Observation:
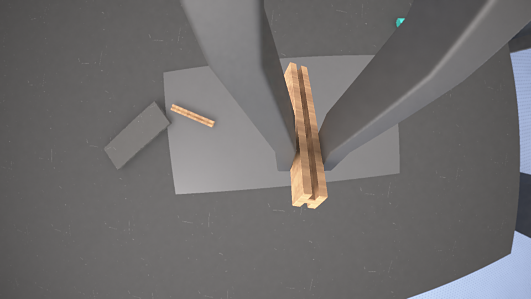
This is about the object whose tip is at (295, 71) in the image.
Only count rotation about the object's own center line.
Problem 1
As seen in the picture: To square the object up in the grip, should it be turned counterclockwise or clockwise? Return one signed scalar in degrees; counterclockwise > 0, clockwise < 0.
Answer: 18.8
